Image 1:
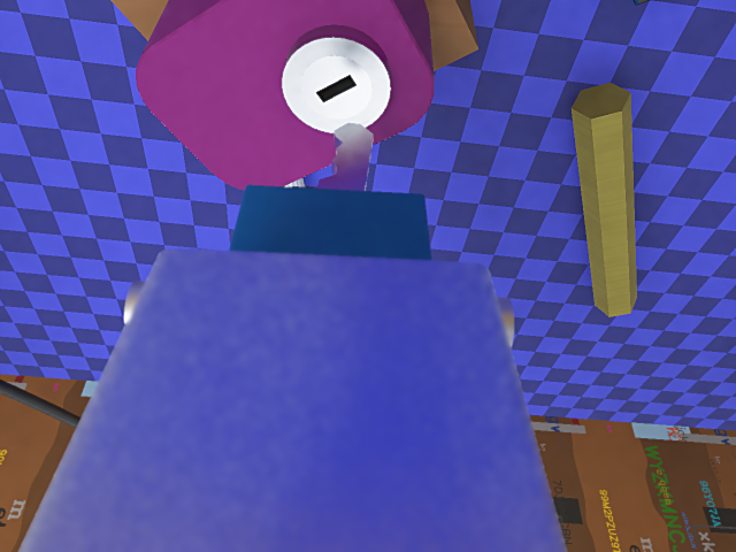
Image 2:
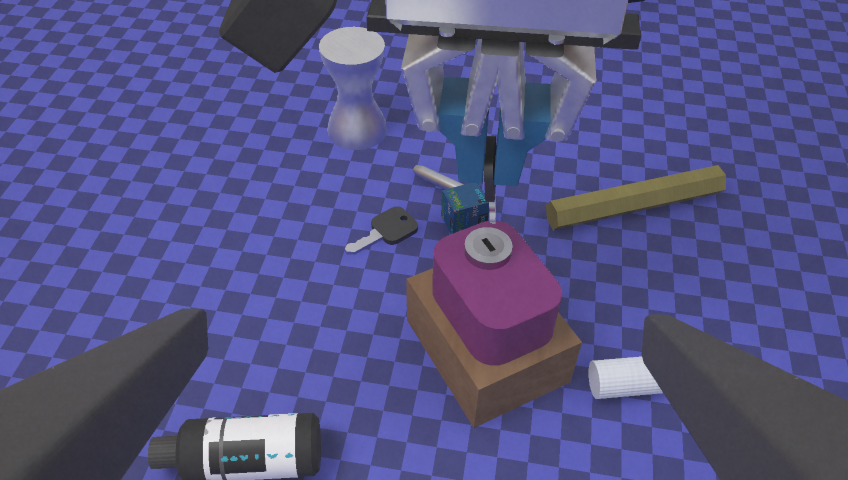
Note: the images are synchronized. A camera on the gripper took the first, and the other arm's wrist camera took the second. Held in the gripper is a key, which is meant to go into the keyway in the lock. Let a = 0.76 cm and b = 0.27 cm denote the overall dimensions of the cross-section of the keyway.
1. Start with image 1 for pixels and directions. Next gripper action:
Tilt the key's rear end 4° to the right and 6° away from the viewer, pivoting on its tip. Roll it 34° anticlockwise, as seen from its rear end. Move the key 4 mm to the left and 1 mm toward the viewer. Then guide it straight in.
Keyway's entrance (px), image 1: (336, 88)
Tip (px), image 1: (354, 128)
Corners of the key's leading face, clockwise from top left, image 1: (348, 122), (360, 123), (359, 135), (347, 133)
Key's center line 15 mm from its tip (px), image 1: (344, 177)
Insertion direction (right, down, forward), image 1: [0.02, -0.77, 0.64]
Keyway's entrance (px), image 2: (488, 244)
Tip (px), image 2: (493, 221)
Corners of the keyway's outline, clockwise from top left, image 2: (481, 239), (486, 237), (495, 249), (490, 252)
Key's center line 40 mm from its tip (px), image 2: (489, 152)
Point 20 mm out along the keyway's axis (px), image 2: (492, 211)
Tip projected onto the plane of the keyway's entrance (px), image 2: (491, 238)
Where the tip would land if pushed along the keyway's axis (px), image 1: (356, 94)
